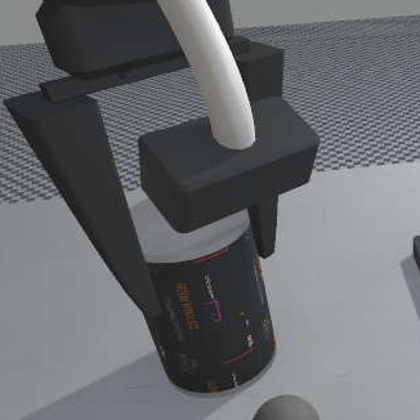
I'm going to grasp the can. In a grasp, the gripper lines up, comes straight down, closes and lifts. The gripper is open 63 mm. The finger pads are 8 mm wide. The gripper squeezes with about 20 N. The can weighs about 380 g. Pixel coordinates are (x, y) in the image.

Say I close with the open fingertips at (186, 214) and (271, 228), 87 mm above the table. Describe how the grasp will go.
It slips out as the fingers close.
